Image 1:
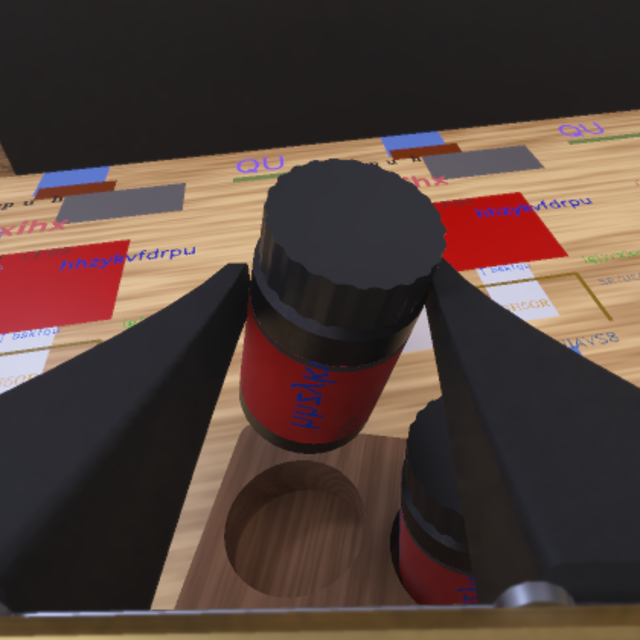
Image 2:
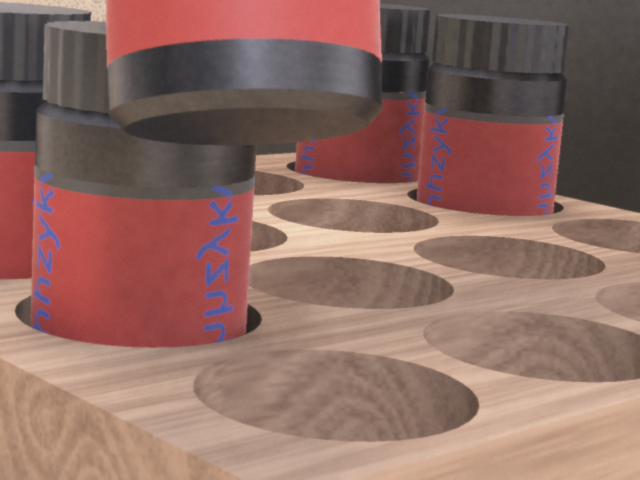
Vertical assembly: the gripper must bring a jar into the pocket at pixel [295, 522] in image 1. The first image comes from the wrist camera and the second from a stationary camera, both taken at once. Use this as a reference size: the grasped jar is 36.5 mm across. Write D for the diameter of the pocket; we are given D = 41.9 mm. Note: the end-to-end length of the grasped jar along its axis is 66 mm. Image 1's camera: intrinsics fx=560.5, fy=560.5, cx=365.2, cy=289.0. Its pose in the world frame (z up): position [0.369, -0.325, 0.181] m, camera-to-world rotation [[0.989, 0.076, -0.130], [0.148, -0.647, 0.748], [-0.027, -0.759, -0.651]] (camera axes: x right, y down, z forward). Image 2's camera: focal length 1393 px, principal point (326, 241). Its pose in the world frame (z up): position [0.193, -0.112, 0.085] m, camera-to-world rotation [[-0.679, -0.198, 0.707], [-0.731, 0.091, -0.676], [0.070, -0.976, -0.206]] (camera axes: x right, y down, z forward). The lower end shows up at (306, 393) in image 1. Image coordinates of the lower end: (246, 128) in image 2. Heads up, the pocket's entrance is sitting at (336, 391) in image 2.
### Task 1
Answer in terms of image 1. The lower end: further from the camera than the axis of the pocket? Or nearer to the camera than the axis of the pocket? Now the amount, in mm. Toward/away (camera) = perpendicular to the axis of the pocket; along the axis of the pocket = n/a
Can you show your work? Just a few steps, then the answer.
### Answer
Image 1: lower end at (306, 393), pocket at (295, 522)
Image 2: lower end at (246, 128), pocket at (336, 391)
Let g be the gap along the axis, d the offset away from image 1's camera, and s the offset to the right in image 1
s ≈ 9.5 mm
In image 1 it looks 31.0 mm out along the axis: 0.47 g + 0.88 d - 0.05 s = 31.0
In image 2 it looks 33.9 mm out along the axis: 0.95 g - 0.28 d + 0.12 s = 33.9
Solving: g = 38.9 mm, d = 15.0 mm
So: 15.0 mm further
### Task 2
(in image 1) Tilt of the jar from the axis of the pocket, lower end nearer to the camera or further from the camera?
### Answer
Further
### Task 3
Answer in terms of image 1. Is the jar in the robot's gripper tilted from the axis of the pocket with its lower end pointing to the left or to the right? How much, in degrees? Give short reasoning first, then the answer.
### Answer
Lower end at (306, 393)
50 mm back along its center line: (341, 274)
If it were straight, that would be at (284, 245)
The difference has a component of 48.3 px to the right
At about 4.73 px/mm, that's 48.3 / 4.73 = 10.2 mm
Its tail end leans asin(10.2 / 50) = 12° that way, so its lower end points to the left
So: 12° left
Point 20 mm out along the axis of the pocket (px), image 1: (287, 486)
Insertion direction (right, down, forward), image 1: [0.03, 0.76, 0.65]
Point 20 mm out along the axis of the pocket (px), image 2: (346, 258)
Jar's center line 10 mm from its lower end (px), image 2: (244, 54)
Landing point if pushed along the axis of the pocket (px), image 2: (230, 405)
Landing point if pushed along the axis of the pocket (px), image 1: (318, 471)
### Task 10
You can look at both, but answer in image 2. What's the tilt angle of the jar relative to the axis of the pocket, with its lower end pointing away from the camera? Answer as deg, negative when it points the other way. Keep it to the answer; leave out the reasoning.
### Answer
-16
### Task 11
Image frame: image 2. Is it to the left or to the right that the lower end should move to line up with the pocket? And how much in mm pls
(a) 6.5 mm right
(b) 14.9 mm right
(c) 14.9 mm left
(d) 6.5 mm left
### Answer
b
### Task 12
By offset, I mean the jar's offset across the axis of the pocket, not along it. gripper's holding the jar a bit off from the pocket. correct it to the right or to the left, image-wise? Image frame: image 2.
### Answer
to the right
